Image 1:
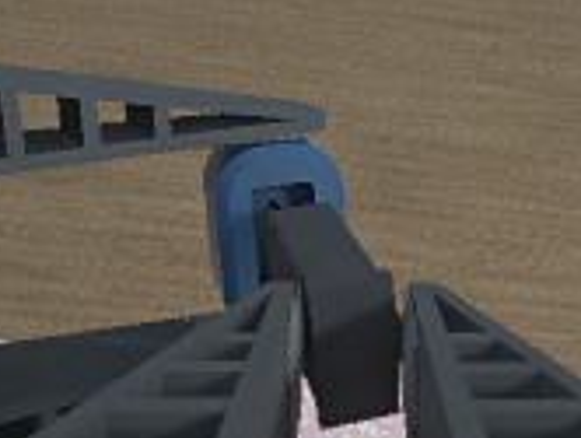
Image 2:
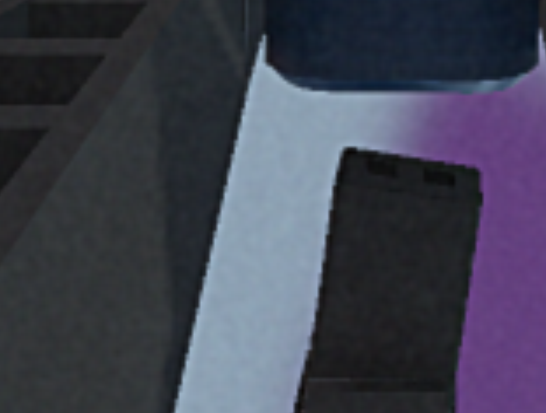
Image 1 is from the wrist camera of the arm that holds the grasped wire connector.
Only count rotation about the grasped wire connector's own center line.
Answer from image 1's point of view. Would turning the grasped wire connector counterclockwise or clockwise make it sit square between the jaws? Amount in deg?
4° clockwise

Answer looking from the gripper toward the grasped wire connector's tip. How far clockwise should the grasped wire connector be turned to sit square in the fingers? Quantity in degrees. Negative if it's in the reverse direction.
4

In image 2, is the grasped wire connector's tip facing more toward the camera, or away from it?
toward

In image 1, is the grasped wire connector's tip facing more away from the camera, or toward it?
away

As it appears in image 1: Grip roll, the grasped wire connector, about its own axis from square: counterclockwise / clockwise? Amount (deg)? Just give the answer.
4° counterclockwise
